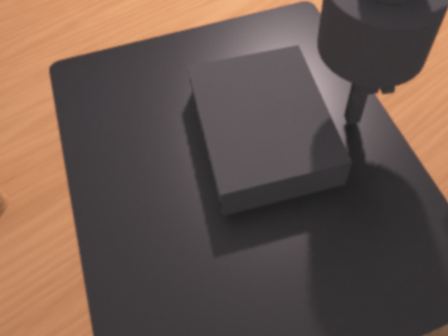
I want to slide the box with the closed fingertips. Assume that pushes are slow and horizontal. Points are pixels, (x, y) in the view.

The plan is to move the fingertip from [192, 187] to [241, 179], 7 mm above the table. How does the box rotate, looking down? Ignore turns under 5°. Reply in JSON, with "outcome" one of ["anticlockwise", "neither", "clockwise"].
{"outcome": "anticlockwise"}
